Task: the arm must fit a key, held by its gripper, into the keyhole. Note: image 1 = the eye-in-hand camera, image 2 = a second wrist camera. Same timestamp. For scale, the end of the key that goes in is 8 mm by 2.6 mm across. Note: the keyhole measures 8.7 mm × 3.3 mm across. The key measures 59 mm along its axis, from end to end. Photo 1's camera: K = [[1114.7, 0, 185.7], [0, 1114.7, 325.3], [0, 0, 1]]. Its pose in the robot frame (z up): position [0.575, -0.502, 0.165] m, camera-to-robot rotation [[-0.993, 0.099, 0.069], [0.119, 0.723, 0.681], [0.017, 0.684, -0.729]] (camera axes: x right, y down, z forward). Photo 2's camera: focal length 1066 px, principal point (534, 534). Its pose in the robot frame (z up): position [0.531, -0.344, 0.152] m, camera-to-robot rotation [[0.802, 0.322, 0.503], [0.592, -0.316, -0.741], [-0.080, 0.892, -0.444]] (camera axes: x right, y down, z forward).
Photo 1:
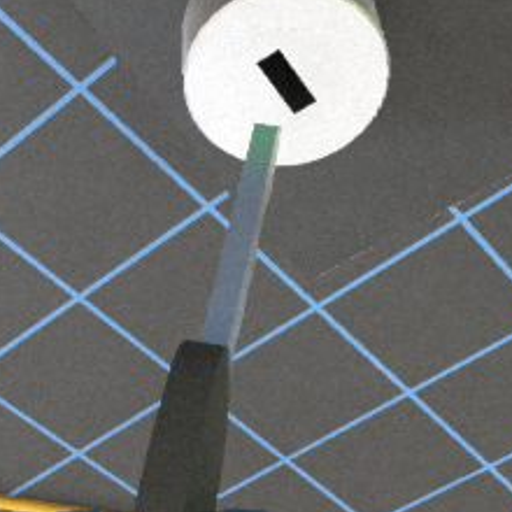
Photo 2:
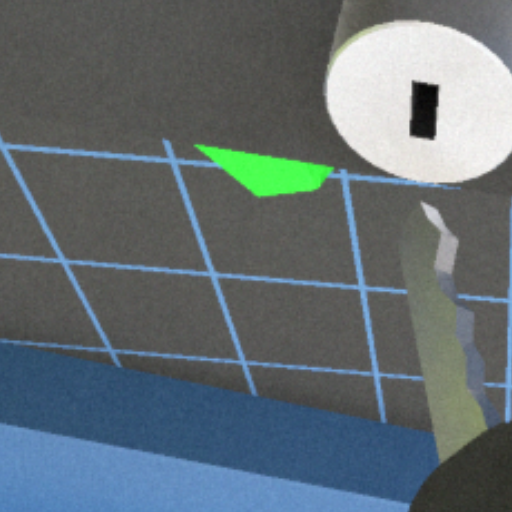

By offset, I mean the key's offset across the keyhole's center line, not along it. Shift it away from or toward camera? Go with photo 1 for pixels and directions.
Away
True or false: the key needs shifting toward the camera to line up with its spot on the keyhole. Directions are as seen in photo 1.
False
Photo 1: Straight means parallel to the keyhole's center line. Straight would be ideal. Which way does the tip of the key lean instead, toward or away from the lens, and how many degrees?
Toward the lens, 7.9°
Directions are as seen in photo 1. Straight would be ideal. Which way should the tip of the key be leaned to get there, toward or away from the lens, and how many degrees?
Away from the lens, 7.9°
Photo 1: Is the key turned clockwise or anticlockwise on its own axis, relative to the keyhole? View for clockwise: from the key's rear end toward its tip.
Clockwise
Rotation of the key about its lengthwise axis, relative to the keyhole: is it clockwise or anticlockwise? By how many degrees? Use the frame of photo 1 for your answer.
Clockwise, 35.3°
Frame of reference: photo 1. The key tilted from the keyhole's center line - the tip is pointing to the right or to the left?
Right
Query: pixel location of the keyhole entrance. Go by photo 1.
(286, 82)
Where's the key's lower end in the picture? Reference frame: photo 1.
(269, 132)
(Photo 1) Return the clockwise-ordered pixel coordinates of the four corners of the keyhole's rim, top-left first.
(255, 62), (279, 48), (317, 101), (294, 114)
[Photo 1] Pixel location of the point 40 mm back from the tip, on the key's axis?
(195, 446)
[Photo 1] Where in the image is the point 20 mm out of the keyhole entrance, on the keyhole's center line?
(302, 182)
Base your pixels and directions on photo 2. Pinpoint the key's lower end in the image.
(422, 211)
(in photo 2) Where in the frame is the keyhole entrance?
(424, 111)
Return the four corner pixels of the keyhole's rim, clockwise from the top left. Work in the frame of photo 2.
(412, 79), (439, 84), (435, 140), (409, 136)
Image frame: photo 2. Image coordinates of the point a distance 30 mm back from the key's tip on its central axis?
(467, 424)
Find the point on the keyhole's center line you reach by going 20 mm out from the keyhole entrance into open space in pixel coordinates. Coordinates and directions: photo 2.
(401, 237)
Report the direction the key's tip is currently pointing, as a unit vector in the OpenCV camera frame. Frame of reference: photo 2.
[-0.20, -0.89, 0.41]
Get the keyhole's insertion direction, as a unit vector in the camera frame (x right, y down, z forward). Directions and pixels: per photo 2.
[0.08, -0.89, 0.44]
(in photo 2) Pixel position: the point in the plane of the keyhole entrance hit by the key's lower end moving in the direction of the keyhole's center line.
(435, 132)
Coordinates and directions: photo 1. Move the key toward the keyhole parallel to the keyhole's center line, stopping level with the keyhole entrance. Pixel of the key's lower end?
(261, 70)
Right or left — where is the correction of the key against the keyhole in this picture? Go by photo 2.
Left
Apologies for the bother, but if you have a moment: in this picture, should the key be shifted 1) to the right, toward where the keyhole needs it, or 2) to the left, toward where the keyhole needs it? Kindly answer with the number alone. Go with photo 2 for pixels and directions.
2
